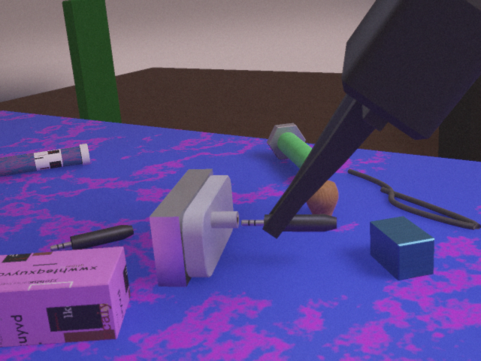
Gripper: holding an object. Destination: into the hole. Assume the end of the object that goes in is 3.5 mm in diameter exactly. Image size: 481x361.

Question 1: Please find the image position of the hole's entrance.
[237, 219]
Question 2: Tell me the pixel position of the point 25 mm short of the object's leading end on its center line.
[283, 223]
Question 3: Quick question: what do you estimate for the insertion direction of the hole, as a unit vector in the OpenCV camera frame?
[-0.98, 0.02, 0.19]
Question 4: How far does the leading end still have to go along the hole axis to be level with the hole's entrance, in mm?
2 mm
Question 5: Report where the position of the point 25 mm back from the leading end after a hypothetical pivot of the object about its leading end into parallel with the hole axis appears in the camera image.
[283, 222]
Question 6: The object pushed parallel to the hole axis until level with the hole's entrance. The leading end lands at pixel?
[238, 222]
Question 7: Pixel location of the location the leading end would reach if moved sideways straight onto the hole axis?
[240, 219]
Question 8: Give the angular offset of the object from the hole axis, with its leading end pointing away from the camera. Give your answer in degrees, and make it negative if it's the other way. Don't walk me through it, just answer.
0
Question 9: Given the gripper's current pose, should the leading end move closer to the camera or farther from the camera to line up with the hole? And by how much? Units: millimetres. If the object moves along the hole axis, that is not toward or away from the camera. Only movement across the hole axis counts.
Hard to tell from this view: somewhere between 15 mm closer and 2 mm closer. I'd look again from closer, or from another side.
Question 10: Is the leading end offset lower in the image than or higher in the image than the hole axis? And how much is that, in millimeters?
2 mm lower
